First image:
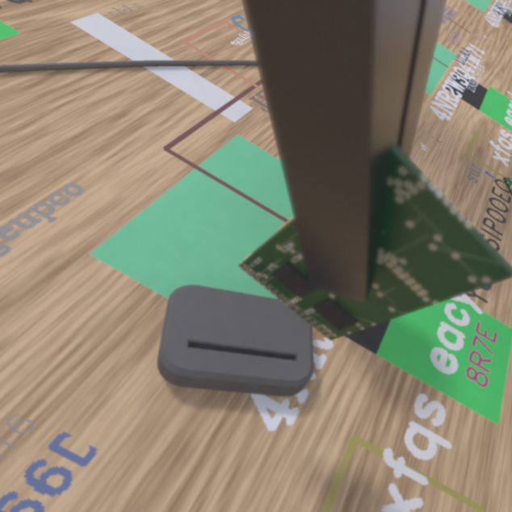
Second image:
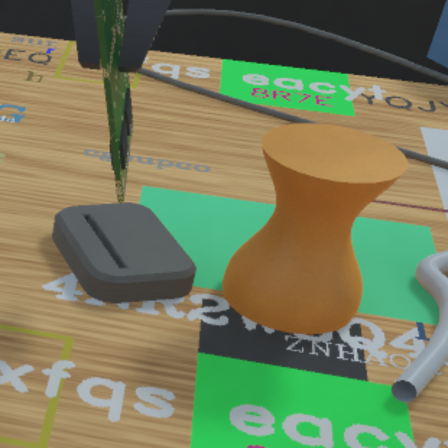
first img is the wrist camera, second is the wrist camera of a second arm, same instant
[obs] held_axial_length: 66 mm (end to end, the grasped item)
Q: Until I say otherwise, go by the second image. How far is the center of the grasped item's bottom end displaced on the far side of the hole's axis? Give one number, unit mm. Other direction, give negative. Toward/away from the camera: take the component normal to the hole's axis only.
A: -5.0

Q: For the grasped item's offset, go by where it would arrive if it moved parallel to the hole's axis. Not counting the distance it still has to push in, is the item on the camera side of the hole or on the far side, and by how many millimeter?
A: On the camera side, 5.0 mm.

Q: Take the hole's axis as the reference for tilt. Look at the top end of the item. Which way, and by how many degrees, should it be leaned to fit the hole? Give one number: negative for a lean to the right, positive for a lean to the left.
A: -12°

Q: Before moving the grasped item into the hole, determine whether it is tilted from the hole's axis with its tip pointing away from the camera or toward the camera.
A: away

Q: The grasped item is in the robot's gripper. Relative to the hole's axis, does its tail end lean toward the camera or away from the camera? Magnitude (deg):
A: 18° toward

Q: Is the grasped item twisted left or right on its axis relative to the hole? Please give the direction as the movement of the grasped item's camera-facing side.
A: left

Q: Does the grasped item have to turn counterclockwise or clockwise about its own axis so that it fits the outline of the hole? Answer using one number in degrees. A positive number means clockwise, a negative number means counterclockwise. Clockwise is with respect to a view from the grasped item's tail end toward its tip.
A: -25

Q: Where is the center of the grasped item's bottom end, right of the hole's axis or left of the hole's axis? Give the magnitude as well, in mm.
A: 2.5 mm right

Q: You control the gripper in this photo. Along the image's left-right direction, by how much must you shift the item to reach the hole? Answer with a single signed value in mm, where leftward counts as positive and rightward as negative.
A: +2.5 mm

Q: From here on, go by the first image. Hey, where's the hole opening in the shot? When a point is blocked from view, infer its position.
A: [245, 350]

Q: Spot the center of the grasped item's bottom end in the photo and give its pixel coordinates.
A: [287, 303]

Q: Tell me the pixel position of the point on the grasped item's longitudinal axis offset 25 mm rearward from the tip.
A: [333, 278]

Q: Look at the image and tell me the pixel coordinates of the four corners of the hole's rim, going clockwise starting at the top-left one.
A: [189, 340], [297, 354], [297, 360], [188, 346]

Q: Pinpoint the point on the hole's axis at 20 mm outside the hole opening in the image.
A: [260, 316]

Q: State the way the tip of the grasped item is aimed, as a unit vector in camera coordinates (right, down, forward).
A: [-0.58, 0.23, 0.79]

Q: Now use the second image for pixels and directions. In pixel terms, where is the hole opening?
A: [104, 239]

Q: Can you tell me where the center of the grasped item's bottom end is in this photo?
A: [126, 163]

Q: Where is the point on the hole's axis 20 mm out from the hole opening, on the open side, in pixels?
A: [114, 181]

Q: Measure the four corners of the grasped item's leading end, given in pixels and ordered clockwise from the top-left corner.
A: [128, 125], [133, 125], [123, 204], [117, 204]

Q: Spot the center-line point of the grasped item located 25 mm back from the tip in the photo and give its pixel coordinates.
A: [118, 93]

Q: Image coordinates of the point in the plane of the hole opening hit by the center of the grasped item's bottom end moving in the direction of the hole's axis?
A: [110, 248]

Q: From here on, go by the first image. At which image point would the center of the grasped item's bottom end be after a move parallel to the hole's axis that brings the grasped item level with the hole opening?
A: [262, 352]
